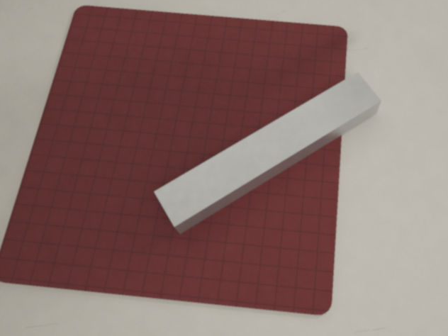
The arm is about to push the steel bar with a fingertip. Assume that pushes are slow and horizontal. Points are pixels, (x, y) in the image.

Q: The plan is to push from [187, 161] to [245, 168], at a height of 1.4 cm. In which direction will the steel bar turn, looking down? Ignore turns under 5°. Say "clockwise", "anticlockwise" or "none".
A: anticlockwise
